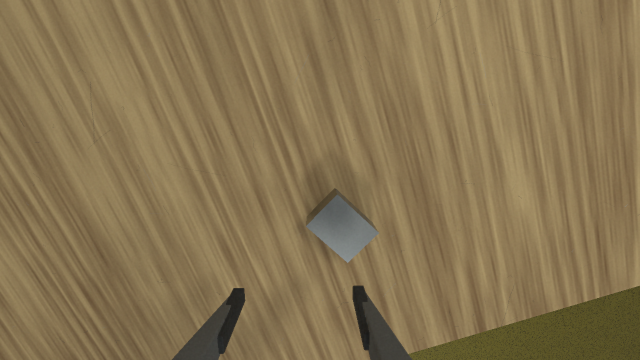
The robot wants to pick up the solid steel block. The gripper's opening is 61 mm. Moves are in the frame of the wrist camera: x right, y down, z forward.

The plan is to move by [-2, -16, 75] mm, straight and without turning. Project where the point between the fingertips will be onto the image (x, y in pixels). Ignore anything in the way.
[304, 236]

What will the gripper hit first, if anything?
The solid steel block
